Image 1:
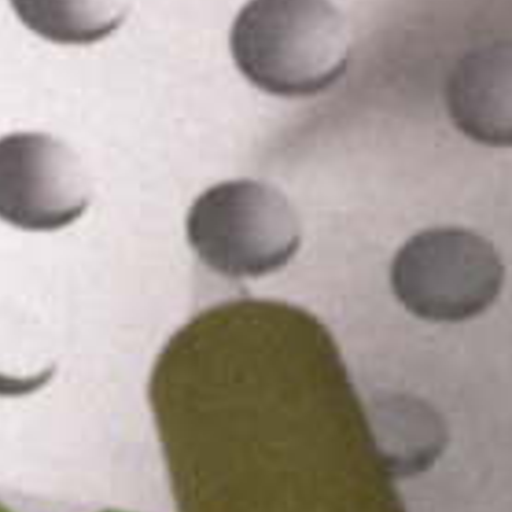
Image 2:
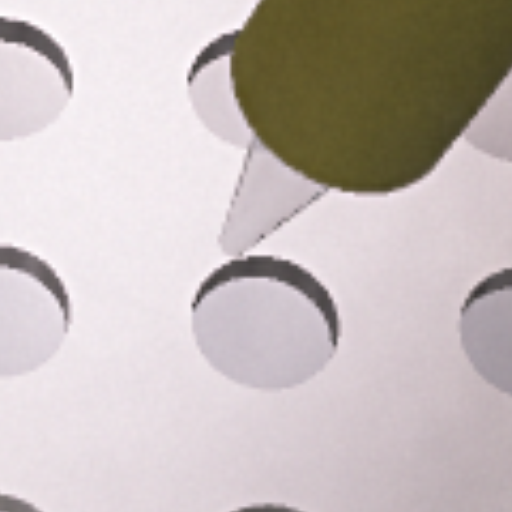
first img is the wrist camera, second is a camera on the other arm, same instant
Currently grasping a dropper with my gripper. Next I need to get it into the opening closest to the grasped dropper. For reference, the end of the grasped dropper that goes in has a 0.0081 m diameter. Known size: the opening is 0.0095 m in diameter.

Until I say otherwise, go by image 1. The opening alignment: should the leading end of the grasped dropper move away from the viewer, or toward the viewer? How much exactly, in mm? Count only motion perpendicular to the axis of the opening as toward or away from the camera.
1.8 mm away
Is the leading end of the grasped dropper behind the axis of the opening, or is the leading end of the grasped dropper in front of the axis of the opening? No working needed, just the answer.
In front
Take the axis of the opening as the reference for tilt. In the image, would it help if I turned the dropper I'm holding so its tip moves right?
Yes
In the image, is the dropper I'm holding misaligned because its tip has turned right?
No
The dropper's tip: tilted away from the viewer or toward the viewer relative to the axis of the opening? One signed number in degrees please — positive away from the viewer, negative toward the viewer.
3.0
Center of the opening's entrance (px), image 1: [243, 229]
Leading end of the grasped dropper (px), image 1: [203, 251]
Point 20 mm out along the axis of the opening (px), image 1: [222, 370]
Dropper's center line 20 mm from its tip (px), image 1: [250, 396]
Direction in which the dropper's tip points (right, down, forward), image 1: [-0.25, -0.52, 0.82]
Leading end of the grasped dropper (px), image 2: [230, 246]
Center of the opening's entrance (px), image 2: [265, 322]
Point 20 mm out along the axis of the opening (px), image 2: [307, 173]
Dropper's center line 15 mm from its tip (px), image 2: [321, 120]
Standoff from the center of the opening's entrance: 7.2 mm
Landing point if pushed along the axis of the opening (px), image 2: [217, 297]
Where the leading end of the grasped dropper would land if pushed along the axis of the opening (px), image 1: [211, 204]
